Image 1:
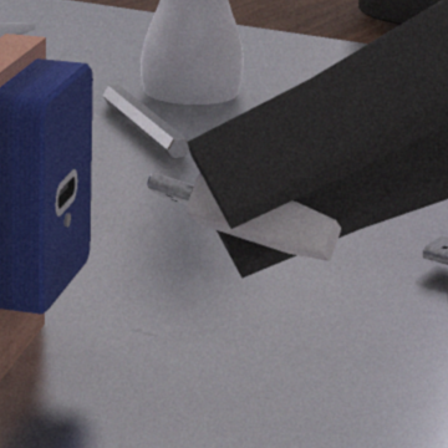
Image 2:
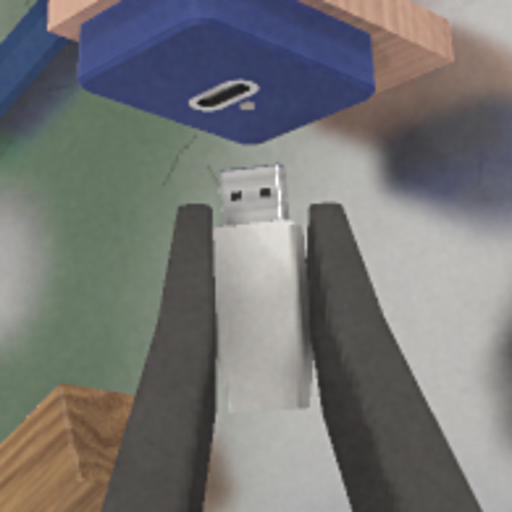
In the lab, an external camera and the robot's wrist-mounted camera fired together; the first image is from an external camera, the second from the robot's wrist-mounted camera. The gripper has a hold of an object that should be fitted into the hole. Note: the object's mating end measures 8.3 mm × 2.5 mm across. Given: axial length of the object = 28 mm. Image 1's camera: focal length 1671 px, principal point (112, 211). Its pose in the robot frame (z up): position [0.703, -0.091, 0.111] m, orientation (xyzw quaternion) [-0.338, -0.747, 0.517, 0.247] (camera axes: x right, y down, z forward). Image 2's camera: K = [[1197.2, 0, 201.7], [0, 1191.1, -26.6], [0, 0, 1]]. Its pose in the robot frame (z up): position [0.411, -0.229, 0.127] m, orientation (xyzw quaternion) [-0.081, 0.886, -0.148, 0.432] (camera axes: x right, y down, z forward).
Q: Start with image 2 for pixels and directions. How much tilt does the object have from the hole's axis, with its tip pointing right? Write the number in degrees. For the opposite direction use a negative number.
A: -2.5

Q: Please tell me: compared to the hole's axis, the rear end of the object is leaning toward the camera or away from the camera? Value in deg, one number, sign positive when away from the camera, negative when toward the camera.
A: 11.2

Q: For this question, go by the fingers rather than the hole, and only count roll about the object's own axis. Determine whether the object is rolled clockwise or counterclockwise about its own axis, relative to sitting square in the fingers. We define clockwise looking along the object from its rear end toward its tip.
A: Counterclockwise

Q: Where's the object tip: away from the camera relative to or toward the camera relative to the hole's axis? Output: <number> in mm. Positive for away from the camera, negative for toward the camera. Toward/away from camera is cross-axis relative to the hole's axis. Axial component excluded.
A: -4.6

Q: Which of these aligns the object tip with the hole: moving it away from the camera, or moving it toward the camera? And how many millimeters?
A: Away, 4.6 mm

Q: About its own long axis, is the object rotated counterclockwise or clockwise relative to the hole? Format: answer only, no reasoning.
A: Clockwise

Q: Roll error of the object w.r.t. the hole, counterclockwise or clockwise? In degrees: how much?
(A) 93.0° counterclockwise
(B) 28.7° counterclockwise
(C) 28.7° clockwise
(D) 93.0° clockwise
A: C
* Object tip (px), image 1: (154, 183)
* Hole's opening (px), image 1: (66, 192)
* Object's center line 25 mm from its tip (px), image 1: (314, 235)
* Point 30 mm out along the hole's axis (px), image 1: (268, 215)
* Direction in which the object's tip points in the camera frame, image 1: [-0.91, -0.30, 0.28]
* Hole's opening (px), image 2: (223, 95)
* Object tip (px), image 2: (251, 168)
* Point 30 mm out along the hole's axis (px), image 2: (228, 329)
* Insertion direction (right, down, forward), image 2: [-0.01, -0.86, 0.51]
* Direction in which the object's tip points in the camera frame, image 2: [-0.06, -0.94, 0.33]
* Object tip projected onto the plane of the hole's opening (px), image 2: (248, 79)
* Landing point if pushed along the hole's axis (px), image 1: (77, 175)
